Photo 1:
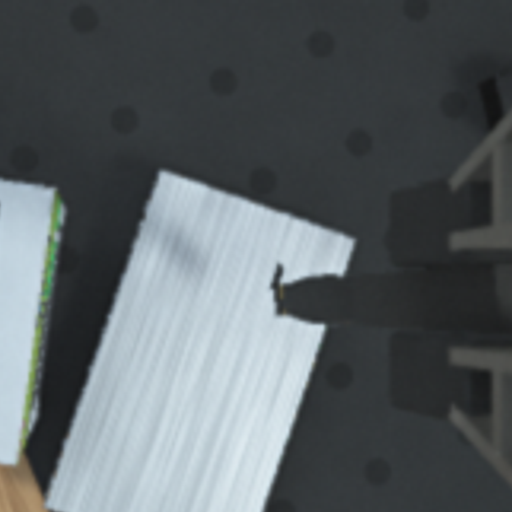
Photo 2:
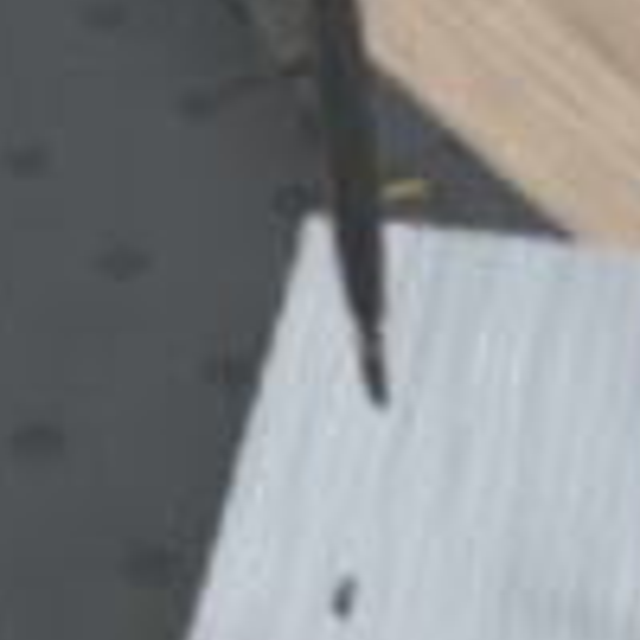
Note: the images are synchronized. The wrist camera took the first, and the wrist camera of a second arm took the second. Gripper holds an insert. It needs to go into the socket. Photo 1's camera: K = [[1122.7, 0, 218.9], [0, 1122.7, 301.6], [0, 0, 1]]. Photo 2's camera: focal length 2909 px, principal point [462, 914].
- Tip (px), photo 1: [277, 300]
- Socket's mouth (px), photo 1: [277, 277]
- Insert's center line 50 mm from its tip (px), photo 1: [370, 299]
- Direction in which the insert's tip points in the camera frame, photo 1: [-0.21, 0.00, 0.98]
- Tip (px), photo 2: [373, 393]
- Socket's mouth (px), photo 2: [343, 597]
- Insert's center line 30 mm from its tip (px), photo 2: [342, 103]
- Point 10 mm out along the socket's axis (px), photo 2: [344, 513]
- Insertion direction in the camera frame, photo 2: [-0.04, 0.67, 0.74]
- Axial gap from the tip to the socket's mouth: 19.6 mm
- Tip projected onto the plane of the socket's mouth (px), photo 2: [370, 563]
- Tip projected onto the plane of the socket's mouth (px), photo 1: [261, 297]
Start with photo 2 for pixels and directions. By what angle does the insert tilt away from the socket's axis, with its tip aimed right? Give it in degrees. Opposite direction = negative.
6
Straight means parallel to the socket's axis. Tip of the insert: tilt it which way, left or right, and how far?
6° to the left
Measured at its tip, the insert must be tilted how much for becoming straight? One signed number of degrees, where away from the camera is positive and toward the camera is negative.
-3°
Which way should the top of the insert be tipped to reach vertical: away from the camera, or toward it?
away
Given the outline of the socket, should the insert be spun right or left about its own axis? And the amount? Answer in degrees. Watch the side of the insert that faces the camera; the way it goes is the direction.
Left, 23°
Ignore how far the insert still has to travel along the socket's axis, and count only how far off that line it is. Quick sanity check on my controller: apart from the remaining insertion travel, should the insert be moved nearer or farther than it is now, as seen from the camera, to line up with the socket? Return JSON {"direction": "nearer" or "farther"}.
{"direction": "nearer"}
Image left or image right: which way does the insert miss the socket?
Image right
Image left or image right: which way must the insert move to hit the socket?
Image left
